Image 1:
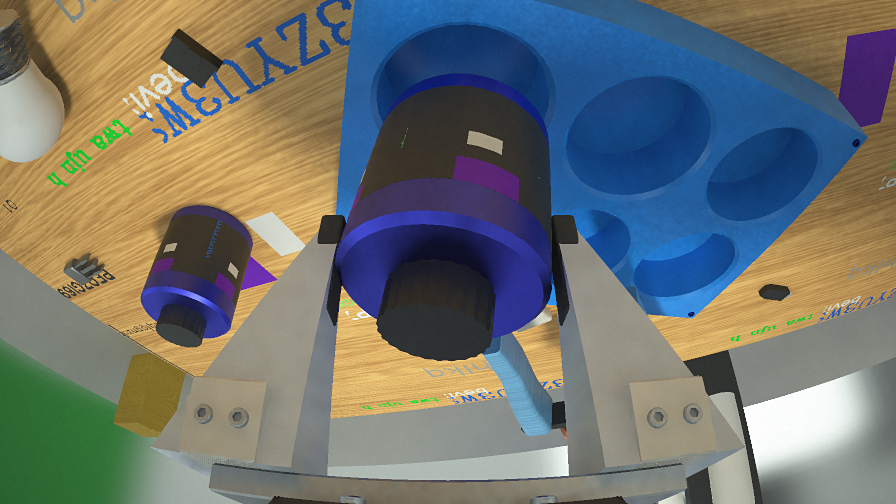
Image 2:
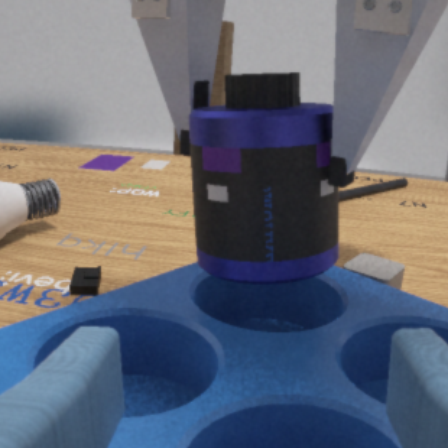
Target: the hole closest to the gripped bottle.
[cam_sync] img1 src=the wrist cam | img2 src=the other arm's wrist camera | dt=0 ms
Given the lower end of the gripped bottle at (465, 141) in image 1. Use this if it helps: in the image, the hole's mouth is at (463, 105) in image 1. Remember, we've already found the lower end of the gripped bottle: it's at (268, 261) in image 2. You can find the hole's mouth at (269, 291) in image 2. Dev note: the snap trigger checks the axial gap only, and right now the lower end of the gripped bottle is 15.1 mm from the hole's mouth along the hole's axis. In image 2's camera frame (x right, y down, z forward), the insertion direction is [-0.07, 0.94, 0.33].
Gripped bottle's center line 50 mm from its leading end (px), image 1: (445, 263)
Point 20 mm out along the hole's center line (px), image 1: (464, 141)
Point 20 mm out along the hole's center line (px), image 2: (273, 245)
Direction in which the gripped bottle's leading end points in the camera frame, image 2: [0.03, 0.97, 0.26]
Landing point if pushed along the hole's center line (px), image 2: (265, 295)
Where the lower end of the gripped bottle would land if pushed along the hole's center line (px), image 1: (464, 114)
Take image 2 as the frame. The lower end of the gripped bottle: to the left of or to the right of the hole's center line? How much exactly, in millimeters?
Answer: Left, 1.5 mm
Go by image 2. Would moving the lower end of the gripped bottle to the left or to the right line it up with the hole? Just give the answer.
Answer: Right
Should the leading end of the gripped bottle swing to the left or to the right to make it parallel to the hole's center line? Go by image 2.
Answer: Left
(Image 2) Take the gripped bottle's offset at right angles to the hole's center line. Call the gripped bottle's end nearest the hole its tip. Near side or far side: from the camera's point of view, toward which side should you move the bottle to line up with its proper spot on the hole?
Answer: Far side
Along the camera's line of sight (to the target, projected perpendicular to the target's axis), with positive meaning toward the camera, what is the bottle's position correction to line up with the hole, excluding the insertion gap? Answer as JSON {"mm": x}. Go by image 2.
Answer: {"mm": -3.8}
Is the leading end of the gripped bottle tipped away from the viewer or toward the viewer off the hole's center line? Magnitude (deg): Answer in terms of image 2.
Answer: Toward, 4°
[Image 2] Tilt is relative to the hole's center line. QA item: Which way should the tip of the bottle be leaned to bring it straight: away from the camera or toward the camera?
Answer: The tip should be leaned 4° away from the camera.
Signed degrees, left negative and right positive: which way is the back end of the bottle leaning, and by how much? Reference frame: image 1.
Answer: -7°
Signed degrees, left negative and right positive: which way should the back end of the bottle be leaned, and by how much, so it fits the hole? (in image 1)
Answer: +7°
